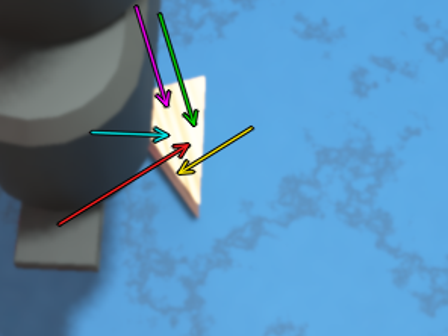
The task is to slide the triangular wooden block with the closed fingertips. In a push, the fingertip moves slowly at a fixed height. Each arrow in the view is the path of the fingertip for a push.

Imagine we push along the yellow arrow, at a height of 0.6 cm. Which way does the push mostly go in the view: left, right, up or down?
left

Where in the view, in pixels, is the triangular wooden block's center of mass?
[175, 133]

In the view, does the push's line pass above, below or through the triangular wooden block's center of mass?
Below it

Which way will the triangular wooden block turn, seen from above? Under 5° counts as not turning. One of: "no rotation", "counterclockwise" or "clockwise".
clockwise
